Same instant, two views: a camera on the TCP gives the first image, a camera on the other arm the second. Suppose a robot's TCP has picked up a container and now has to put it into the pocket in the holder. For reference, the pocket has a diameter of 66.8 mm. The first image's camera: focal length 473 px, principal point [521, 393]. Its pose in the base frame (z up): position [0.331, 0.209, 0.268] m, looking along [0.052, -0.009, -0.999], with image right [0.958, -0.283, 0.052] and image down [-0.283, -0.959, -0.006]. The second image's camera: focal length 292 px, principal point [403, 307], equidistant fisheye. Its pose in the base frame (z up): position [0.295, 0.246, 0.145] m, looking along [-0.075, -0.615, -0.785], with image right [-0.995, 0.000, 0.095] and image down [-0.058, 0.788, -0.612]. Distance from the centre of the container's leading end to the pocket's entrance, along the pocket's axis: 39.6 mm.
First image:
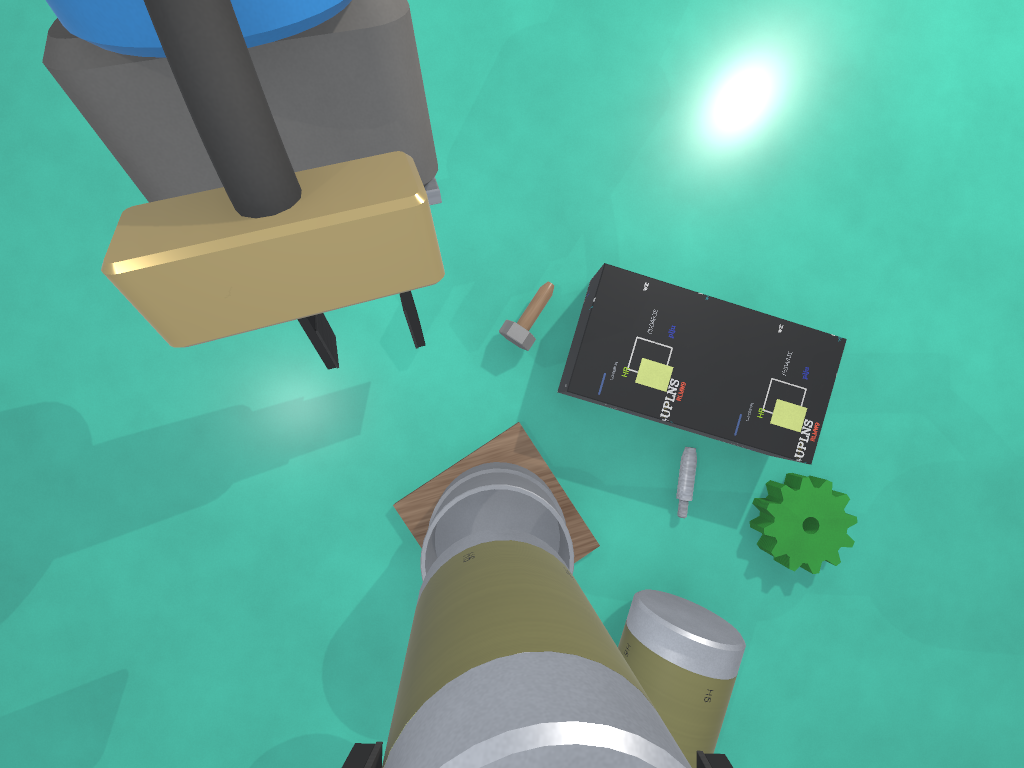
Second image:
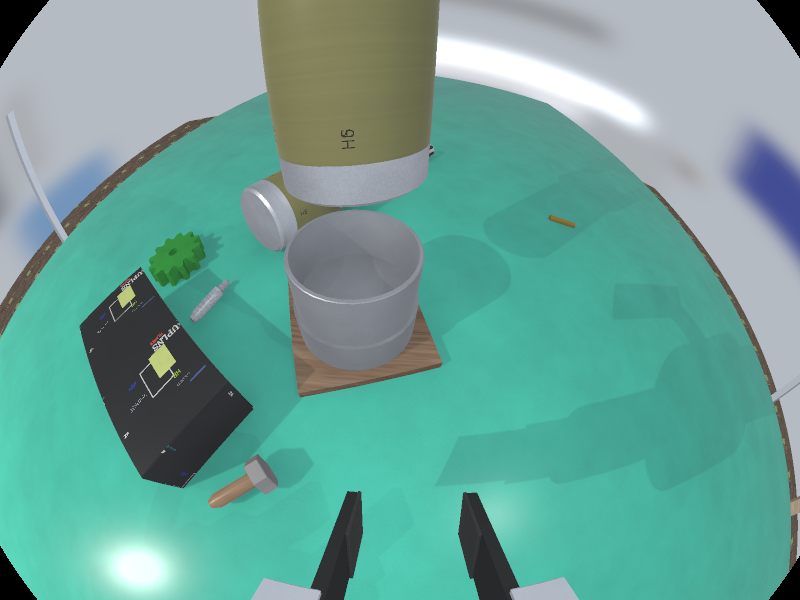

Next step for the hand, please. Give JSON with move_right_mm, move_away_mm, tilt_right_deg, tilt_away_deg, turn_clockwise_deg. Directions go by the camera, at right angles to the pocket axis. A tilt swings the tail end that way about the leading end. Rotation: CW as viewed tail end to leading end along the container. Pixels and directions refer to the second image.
{"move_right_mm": -1.4, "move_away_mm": -2.9, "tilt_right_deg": 4, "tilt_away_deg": -2, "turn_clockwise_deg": 0}
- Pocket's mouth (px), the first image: [498, 561]
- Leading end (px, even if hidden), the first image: [497, 606]
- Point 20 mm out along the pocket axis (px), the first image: [498, 578]
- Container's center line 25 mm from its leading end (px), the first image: [503, 640]
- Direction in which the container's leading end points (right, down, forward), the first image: [-0.13, 0.00, 0.99]
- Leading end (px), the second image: [355, 173]
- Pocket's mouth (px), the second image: [353, 248]
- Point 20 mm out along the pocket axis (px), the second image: [352, 215]
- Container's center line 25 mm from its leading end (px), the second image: [352, 117]
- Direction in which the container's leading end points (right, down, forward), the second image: [-0.03, 0.63, 0.77]
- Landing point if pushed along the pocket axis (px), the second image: [356, 244]
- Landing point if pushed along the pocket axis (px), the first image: [497, 568]
